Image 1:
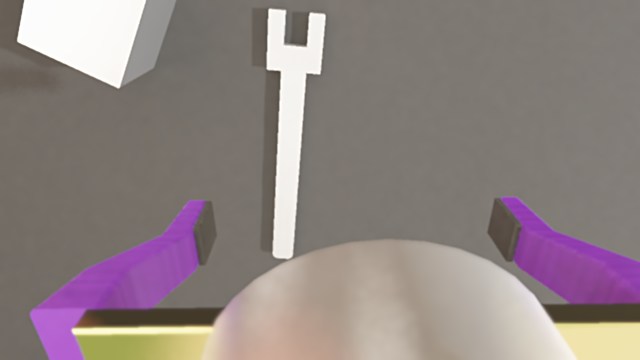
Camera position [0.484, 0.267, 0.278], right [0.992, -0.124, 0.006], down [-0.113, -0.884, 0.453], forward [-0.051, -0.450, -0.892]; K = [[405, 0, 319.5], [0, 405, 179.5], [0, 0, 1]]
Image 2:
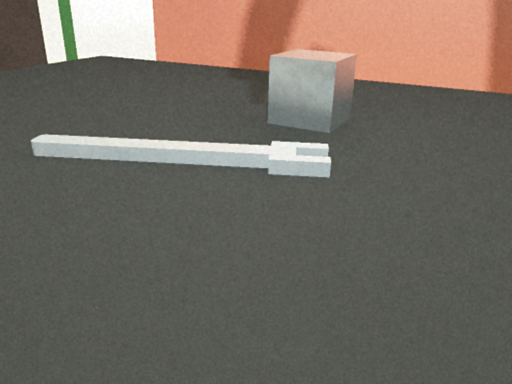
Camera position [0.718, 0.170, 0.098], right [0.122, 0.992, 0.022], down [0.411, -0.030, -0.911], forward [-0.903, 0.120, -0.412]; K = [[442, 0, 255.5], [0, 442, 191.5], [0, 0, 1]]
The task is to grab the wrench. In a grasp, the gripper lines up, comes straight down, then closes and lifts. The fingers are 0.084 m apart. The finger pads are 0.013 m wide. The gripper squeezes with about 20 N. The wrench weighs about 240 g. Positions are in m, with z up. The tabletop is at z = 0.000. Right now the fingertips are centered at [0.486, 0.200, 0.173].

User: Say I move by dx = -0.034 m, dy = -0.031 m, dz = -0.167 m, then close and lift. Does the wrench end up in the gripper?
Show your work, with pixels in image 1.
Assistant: Open fingertips: [230, 133] and [348, 132]
Their height above the table: 0.005 m
Way in: clear.
The fingers overlap it by 0.004 m from their tips.
Width at the pads: 0.016 m
Once gripped, the pads press on it head-on.
Weight: about 240 g
Center of mass: [289, 139], 0.006 m horizontally from the middle of where it's gripped
The pads can hold that.
Answer: Yes.

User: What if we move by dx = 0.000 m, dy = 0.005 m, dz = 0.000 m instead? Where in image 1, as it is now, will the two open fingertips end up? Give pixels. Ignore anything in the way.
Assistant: [211, 204] and [491, 201]

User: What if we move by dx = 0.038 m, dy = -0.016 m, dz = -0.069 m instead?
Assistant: [335, 158] and [514, 157]

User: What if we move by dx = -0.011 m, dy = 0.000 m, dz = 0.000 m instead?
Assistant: [181, 221] and [455, 219]
